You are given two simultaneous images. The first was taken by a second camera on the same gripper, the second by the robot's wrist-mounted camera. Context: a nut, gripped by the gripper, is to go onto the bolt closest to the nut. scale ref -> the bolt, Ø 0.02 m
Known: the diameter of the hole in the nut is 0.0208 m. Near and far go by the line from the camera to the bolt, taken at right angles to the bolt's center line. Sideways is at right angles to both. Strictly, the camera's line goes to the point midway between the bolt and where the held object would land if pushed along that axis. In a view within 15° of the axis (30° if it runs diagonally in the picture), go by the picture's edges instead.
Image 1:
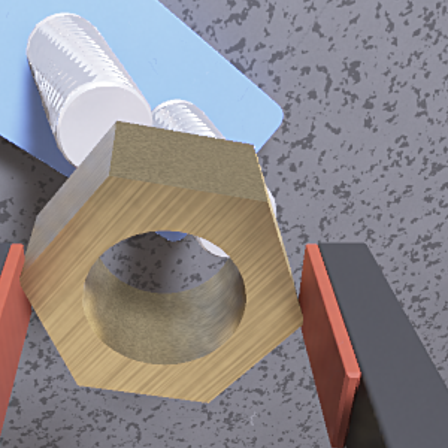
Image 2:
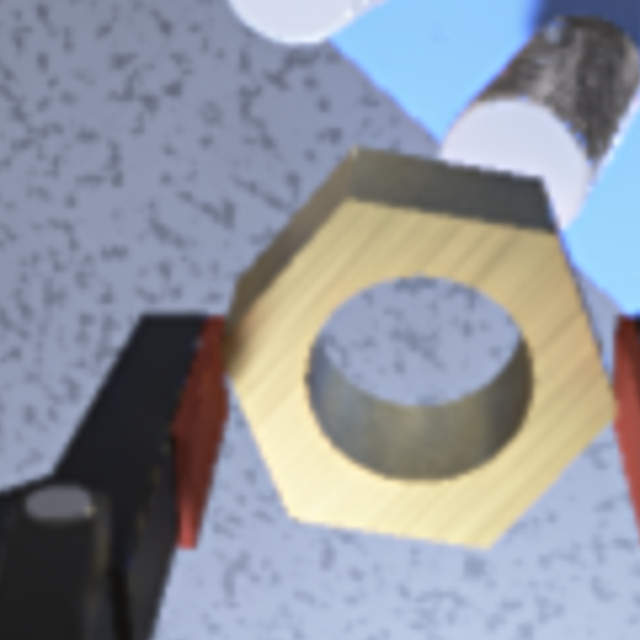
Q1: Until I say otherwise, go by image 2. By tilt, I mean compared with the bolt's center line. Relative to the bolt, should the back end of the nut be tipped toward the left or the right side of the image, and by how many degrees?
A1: Toward the left side, 15 degrees
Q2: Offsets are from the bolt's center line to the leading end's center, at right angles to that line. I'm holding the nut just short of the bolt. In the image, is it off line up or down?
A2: down
